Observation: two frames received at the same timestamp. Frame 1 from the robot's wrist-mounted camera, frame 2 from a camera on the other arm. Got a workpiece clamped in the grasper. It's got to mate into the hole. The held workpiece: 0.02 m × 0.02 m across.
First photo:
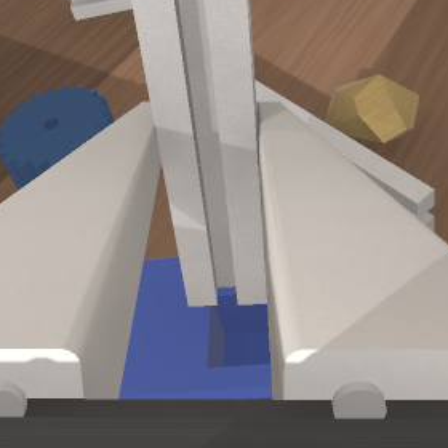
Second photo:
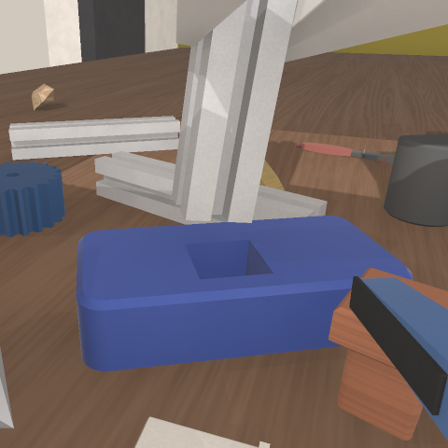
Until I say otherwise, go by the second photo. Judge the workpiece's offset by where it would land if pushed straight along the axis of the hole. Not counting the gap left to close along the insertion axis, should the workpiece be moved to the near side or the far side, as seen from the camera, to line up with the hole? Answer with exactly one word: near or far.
near
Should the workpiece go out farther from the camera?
No
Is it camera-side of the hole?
No.
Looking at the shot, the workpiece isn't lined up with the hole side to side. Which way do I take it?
Right
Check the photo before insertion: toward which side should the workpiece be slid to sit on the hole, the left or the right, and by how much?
The right, 5.9 mm
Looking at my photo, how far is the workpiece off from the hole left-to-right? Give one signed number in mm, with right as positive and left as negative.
-5.9 mm
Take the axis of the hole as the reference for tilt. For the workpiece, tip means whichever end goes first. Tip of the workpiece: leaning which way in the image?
Left
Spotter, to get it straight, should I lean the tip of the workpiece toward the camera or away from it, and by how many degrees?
Away from the camera, 4°
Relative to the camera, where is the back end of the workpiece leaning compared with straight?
Away from the camera
